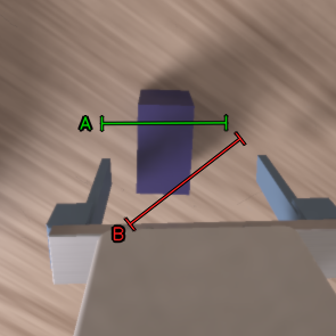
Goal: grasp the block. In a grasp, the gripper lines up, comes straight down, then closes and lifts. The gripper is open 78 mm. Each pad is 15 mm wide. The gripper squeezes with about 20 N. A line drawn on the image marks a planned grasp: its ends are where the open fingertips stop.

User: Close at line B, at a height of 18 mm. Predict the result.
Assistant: It slips out as the fingers close.
